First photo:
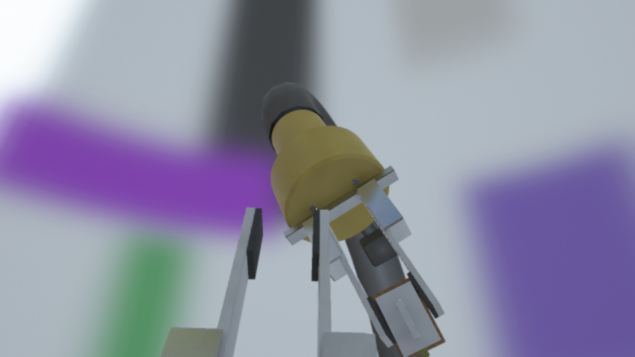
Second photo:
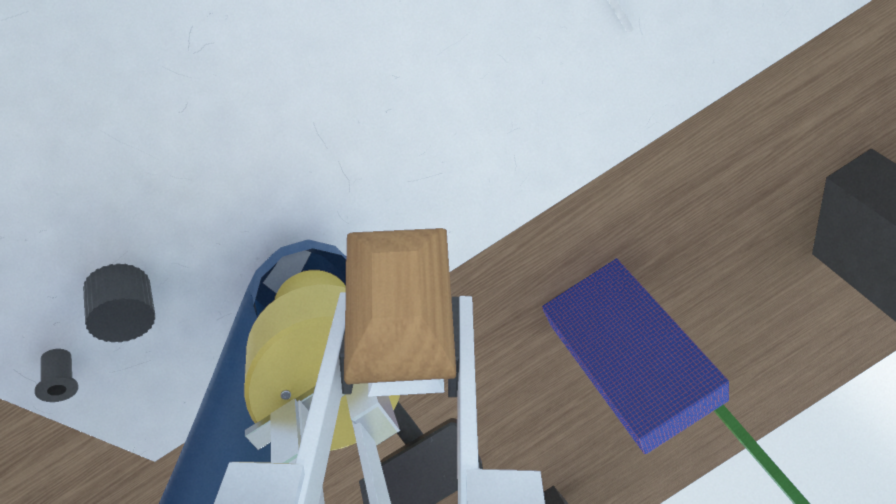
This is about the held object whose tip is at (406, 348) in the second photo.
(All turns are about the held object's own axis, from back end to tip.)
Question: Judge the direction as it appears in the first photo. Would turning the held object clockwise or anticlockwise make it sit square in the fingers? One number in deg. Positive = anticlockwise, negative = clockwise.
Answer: 5
